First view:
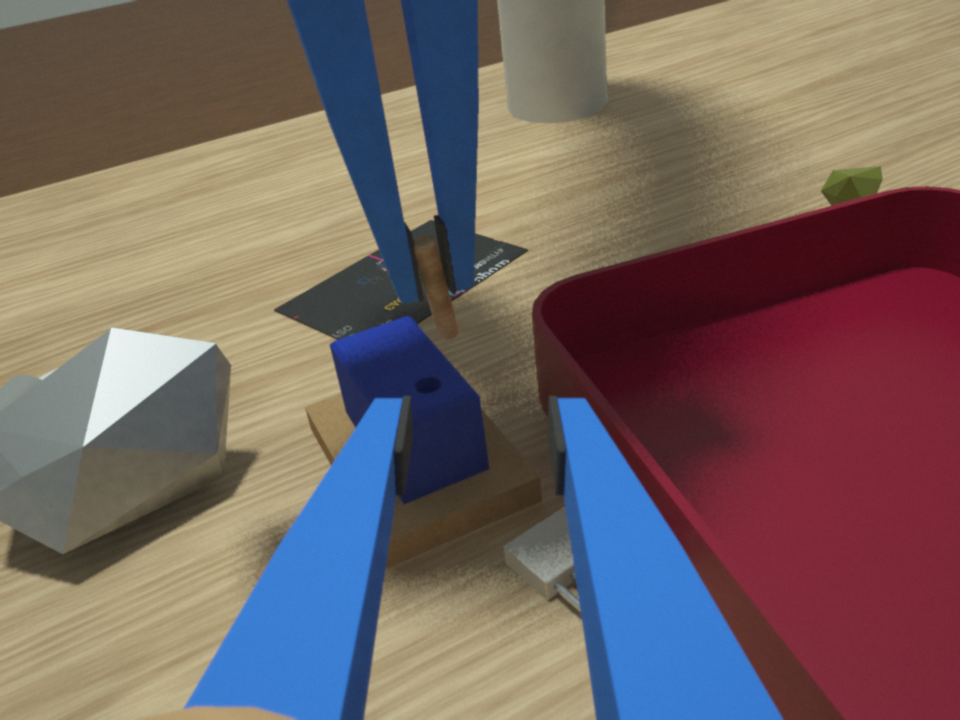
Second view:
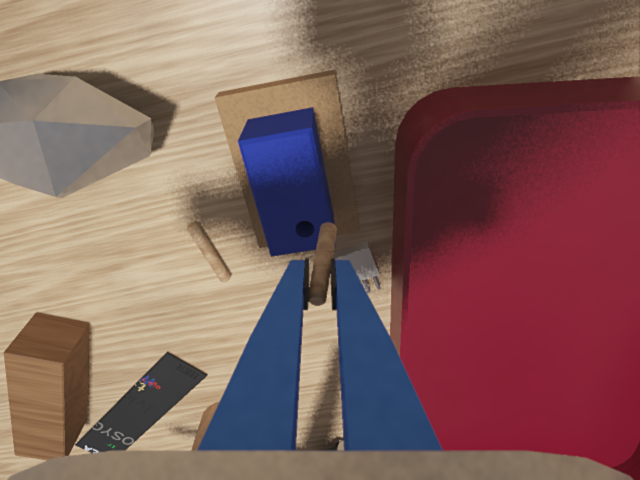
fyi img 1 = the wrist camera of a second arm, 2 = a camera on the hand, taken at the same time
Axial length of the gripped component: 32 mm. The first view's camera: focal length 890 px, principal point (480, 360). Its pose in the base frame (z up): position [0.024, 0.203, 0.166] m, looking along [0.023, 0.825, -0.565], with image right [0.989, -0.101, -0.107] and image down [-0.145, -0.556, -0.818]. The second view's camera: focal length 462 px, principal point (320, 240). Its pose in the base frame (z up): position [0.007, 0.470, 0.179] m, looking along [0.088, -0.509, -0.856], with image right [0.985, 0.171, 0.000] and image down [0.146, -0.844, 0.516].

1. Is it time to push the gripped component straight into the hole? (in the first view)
No. Swing the gripped component's back end 5° right and 14° away from the camera, pivoting on its tip. Move the gripped component 7.4 mm left and 7.4 mm toward the camera. Then guide it straight in.
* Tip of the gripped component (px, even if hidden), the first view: (449, 333)
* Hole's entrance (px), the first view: (428, 385)
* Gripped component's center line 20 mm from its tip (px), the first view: (433, 277)
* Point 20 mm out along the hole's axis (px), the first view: (416, 318)
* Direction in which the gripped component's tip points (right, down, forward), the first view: [0.16, 0.65, 0.74]
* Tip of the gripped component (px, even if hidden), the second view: (328, 227)
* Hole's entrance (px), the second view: (304, 229)
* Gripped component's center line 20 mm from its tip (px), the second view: (321, 270)
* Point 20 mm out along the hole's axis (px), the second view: (303, 260)
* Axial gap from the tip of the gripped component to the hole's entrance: 9.5 mm
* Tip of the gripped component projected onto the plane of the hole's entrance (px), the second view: (328, 213)
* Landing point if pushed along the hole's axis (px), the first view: (453, 364)
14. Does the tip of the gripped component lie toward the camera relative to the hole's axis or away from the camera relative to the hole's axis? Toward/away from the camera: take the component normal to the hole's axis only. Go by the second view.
Toward
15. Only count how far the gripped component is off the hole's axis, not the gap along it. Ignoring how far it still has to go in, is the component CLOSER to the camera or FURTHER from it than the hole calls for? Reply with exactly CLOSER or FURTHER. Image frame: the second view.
CLOSER
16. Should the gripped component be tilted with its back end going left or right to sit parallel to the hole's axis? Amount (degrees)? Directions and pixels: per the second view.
Right, 7°
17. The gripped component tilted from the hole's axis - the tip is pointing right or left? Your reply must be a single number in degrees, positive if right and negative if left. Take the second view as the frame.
7
